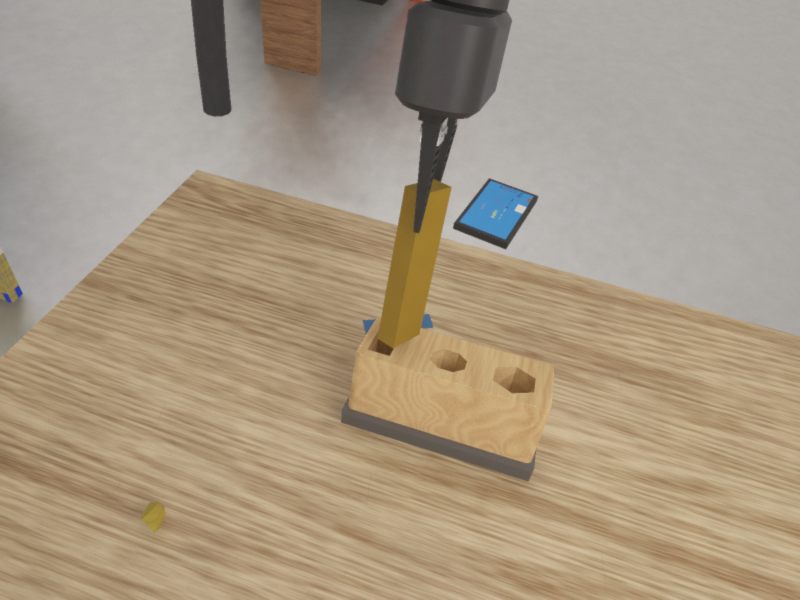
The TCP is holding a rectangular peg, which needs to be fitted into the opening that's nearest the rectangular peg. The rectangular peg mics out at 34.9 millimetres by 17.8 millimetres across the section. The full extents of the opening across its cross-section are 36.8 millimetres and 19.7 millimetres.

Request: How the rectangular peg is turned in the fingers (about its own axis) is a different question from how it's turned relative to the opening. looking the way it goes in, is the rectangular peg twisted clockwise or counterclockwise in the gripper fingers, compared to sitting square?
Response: clockwise
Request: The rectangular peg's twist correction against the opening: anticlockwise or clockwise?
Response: The twist correction is anticlockwise.
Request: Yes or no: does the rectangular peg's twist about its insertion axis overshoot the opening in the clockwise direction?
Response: Yes
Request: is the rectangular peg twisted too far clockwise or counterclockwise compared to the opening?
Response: clockwise
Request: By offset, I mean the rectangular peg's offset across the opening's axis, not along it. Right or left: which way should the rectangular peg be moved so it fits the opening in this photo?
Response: left
